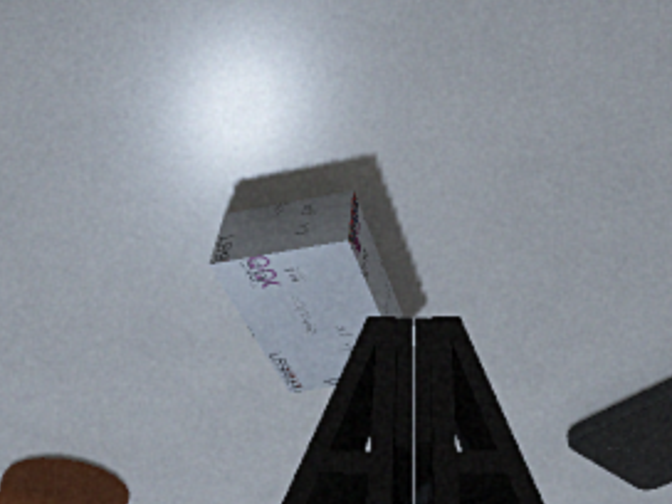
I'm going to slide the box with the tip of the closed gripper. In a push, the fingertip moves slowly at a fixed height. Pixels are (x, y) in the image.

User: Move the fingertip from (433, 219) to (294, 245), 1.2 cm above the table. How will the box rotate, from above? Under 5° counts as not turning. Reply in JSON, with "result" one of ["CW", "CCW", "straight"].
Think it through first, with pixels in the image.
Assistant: In the image, it goes mostly left.
The center of mass is at (319, 298).
The push's line passes above the center of mass.
Pushing left, above the center of mass, turns it counterclockwise.
Answer: {"result": "CCW"}
